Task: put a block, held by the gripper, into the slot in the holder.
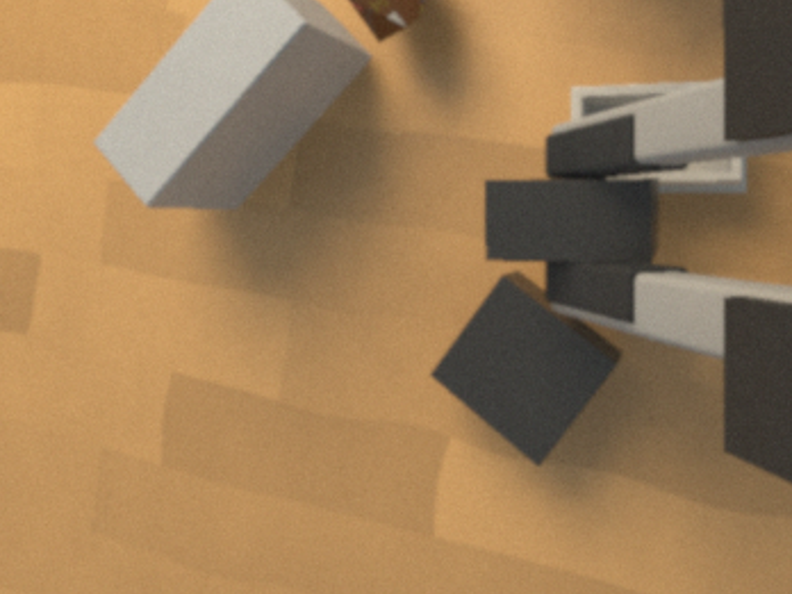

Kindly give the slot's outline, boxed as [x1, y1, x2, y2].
[581, 90, 731, 173]
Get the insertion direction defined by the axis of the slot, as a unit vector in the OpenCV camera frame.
[0.23, 0.02, 0.97]
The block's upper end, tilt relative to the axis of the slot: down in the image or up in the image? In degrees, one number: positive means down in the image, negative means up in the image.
3
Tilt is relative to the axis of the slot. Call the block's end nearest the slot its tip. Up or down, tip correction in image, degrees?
Down 3°
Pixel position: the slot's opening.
(654, 132)
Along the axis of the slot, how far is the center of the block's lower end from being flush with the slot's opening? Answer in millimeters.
Unclear from nearly end-on: about 0 to 16 mm. A side view would settle it.
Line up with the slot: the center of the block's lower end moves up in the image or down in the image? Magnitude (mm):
Up, 19.8 mm
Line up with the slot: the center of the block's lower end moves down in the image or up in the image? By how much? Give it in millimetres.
Up, 19.8 mm
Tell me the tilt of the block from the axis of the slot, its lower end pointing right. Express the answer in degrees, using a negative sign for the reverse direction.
0
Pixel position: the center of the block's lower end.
(590, 211)
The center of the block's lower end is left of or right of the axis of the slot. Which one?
Left
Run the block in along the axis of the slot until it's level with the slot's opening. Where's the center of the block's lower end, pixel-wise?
(591, 211)
